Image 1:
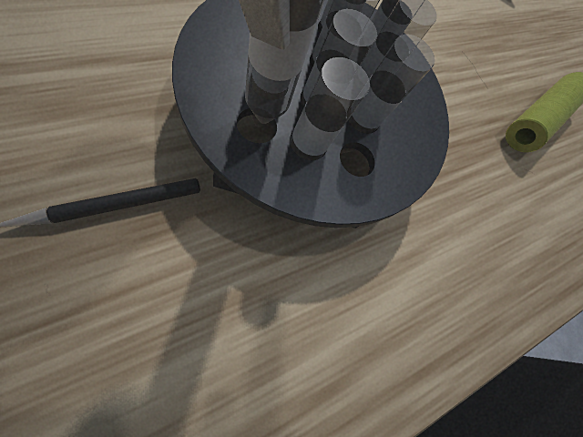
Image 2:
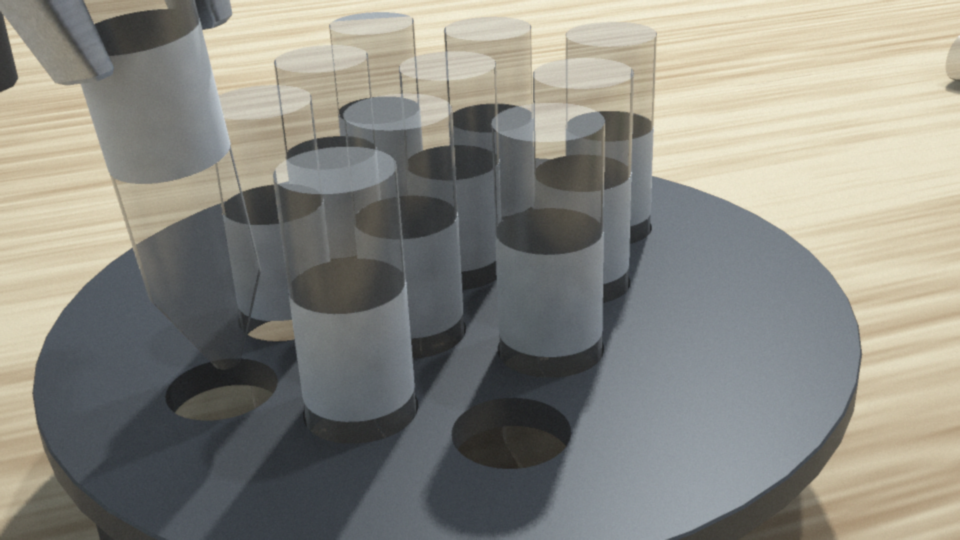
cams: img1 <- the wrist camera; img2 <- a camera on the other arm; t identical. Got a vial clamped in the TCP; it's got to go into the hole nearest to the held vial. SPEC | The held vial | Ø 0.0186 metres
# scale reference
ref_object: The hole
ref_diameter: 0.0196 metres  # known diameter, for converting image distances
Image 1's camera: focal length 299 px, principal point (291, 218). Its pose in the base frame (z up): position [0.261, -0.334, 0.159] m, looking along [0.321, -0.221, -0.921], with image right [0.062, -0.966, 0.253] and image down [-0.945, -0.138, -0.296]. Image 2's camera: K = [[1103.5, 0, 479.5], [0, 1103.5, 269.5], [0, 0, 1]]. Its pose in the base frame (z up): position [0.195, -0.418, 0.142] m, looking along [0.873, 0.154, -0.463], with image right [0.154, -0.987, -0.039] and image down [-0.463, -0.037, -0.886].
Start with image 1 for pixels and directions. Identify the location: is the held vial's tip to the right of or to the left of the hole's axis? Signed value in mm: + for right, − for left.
2

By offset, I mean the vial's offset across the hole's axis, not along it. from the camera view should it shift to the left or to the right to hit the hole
to the left

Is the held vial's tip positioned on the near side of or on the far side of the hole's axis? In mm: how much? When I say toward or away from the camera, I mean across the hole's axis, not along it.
0 mm

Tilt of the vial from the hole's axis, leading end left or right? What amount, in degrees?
right, 2.2°

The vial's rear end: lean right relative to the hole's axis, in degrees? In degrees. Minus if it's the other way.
-2.2

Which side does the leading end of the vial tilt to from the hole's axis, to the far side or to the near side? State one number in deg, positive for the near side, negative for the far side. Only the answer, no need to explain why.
-5.5

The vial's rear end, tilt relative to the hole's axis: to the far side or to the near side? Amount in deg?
near side, 5.5°
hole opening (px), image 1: (257, 125)
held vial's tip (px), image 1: (263, 119)
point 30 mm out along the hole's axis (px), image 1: (268, 79)
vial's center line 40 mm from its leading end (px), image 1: (276, 55)
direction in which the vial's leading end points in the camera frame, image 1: [-0.20, 0.22, 0.96]
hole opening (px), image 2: (222, 388)
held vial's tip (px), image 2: (227, 361)
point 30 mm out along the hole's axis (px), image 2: (195, 234)
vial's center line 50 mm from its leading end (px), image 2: (152, 93)
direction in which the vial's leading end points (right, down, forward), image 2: [0.10, 0.84, 0.53]
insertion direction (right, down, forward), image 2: [0.04, 0.89, 0.46]
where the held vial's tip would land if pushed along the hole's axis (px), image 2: (232, 390)
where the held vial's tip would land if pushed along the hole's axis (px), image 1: (261, 127)
